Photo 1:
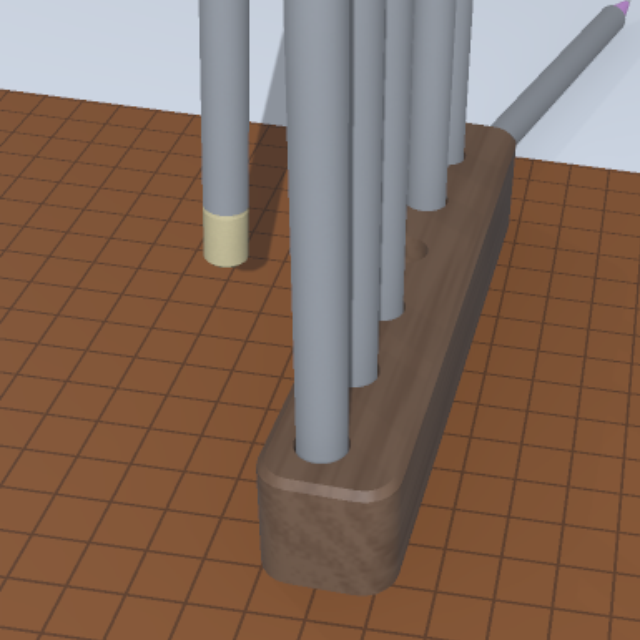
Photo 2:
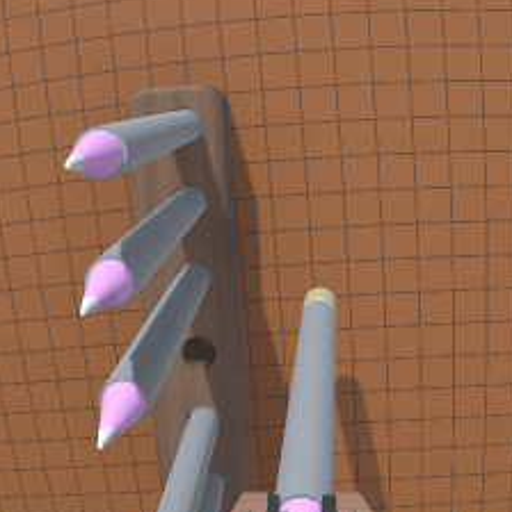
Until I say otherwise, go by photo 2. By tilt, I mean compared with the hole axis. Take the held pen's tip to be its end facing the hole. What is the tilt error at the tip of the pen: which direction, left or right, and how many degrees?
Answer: Right, 2°
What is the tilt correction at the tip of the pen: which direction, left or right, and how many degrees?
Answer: Left, 2°
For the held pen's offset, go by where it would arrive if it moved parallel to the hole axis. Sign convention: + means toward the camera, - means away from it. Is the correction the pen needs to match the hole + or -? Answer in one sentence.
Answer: The correction is -.
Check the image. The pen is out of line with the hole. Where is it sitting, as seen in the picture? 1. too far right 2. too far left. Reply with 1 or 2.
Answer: 1
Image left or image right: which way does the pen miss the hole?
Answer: Image right
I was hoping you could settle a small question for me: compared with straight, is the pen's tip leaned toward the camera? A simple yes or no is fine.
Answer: Yes
